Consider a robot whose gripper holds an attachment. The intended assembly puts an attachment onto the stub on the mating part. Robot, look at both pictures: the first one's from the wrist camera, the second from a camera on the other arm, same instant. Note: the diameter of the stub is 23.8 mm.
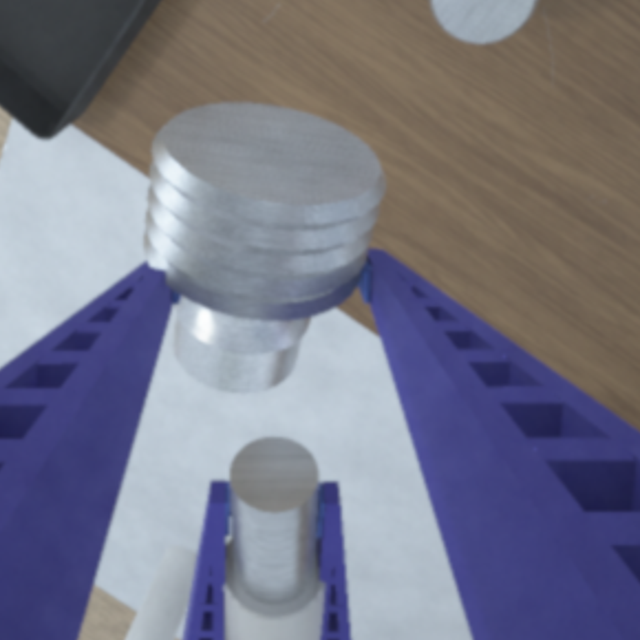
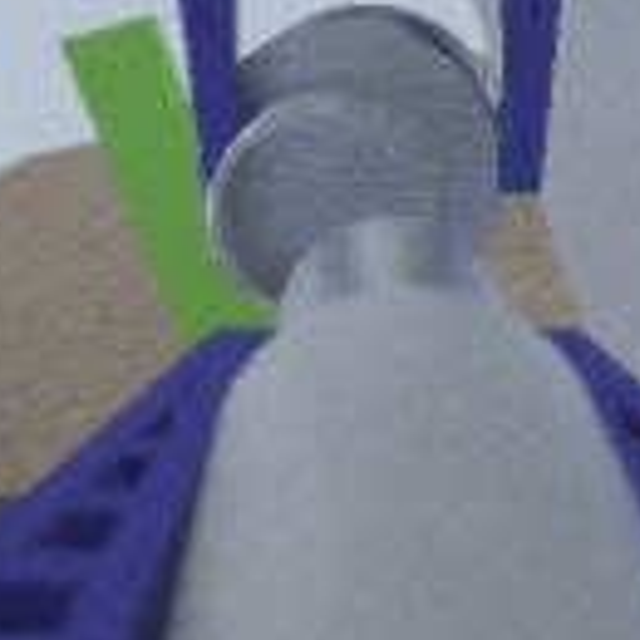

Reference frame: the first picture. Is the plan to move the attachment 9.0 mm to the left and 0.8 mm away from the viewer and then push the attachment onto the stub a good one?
No. That move goes the wrong way. Tilt the attachment's tail end 9.7 degrees to the left, pivoting on its leading end. Shift the attachment 9.0 mm to the right and 0.8 mm away from the viewer. Then push it straight on.
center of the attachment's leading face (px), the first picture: [235, 346]
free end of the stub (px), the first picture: [274, 472]
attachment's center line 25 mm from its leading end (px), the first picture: [251, 259]
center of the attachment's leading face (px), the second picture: [313, 219]
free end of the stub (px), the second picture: [391, 327]
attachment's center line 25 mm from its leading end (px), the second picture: [344, 178]
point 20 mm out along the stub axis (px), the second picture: [386, 275]
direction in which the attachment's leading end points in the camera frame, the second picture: [-0.14, 0.20, -0.97]
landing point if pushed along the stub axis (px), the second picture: [304, 319]
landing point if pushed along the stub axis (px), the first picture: [240, 475]
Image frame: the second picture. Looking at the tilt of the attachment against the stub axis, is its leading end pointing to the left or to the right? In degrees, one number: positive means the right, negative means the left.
-9.8
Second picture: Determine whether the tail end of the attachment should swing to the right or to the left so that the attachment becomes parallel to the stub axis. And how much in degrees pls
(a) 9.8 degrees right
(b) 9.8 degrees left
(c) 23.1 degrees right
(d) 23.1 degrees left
b
